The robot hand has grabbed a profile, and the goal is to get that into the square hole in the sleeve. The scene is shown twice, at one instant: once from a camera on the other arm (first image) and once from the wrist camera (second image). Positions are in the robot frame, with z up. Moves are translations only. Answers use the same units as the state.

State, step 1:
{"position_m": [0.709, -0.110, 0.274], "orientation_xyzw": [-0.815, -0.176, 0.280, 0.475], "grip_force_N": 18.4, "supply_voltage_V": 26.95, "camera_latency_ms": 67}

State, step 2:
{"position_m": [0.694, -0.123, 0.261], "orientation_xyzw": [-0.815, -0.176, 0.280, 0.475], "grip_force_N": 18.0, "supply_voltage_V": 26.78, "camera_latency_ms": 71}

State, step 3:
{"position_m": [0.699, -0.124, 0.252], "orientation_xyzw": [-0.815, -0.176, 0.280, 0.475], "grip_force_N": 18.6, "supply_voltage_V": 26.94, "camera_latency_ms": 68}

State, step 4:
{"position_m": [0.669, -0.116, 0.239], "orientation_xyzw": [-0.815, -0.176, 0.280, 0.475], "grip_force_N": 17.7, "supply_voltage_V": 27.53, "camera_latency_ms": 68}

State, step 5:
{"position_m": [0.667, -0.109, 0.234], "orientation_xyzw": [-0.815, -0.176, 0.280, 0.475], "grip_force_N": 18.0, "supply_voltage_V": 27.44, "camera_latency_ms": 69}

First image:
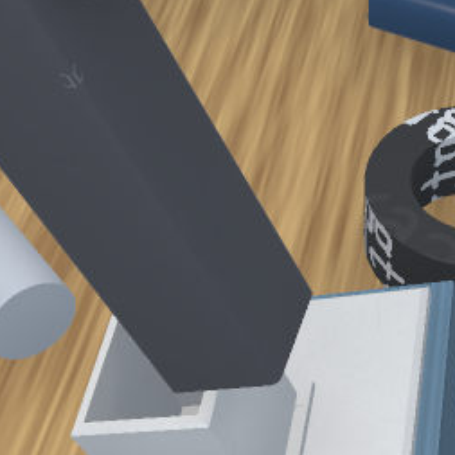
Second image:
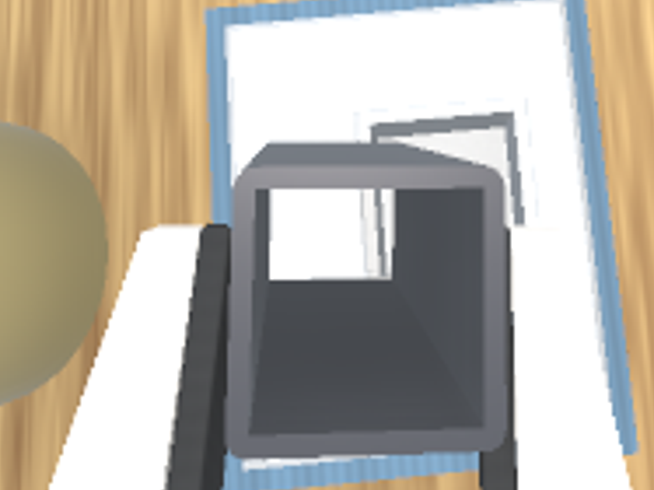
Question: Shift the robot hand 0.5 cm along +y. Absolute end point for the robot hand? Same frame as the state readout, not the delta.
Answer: [0.667, -0.104, 0.234]
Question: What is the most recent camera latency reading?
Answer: 69 ms
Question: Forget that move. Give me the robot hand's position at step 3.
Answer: [0.699, -0.124, 0.252]
